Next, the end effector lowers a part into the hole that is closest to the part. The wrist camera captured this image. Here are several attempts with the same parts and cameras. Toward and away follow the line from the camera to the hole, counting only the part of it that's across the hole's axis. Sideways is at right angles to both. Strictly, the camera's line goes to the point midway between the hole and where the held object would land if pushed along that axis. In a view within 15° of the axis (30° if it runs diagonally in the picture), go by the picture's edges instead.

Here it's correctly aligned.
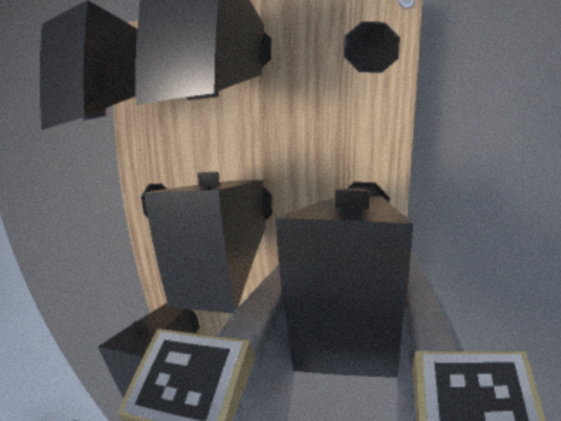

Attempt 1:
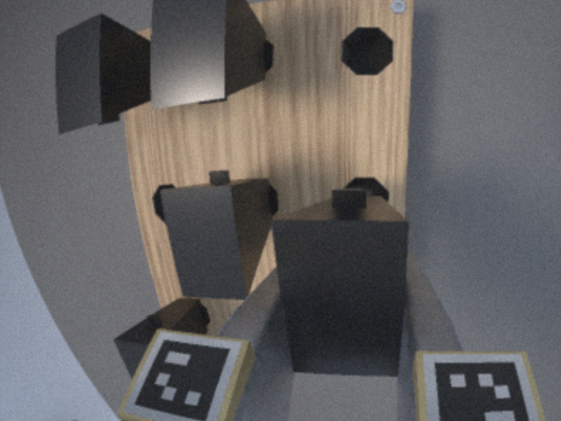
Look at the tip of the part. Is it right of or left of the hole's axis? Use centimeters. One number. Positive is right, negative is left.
0.01
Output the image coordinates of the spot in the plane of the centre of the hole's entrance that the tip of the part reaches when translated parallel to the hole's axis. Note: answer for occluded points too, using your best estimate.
(364, 200)

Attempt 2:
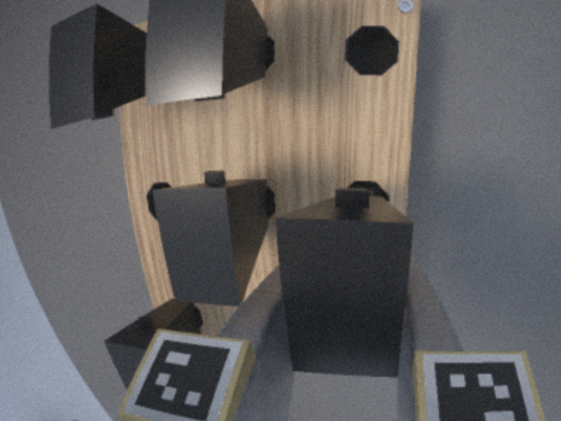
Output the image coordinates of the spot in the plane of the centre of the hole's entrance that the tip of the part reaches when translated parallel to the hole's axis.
(364, 203)

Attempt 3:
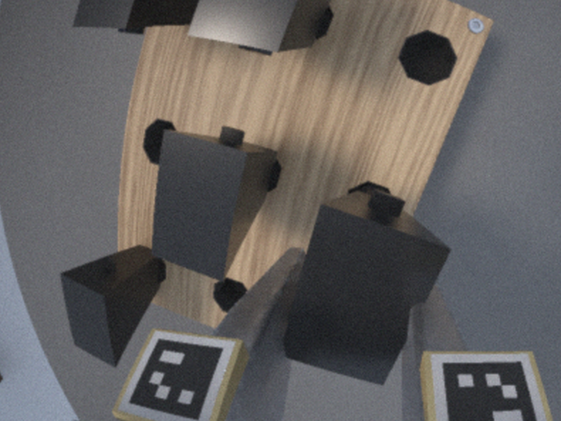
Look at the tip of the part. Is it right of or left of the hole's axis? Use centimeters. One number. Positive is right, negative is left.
0.04
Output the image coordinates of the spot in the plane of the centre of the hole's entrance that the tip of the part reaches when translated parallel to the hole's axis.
(370, 207)

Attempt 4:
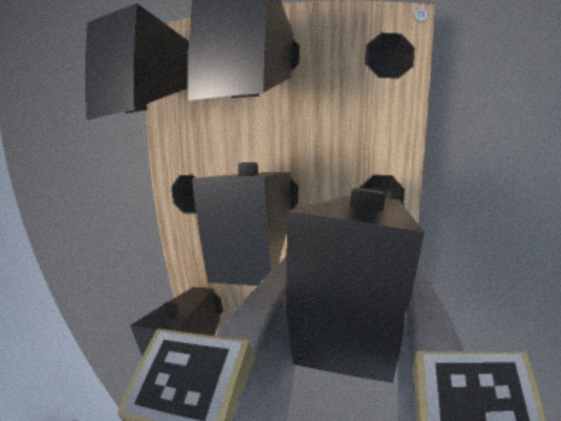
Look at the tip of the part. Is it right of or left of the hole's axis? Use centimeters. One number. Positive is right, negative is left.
-0.02
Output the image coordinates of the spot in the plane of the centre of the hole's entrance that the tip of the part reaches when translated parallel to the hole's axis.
(381, 196)

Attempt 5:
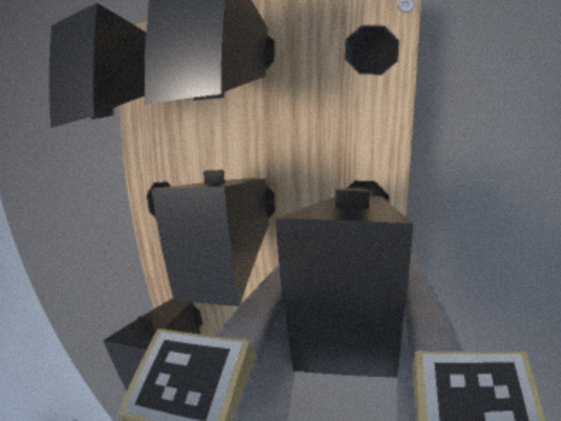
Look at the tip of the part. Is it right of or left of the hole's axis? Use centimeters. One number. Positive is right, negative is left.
0.00
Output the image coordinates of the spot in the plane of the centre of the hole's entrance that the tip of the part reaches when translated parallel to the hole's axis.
(364, 204)

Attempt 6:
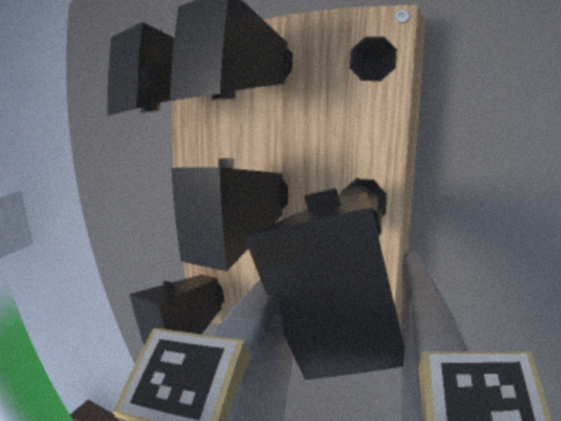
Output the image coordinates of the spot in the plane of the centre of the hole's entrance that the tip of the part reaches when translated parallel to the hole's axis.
(369, 200)

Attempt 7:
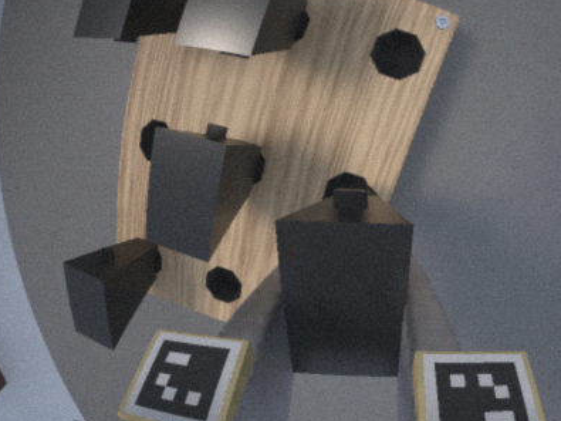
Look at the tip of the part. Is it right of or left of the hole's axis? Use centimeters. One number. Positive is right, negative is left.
0.56
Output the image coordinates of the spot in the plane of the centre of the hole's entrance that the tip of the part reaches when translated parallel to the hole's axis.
(361, 199)
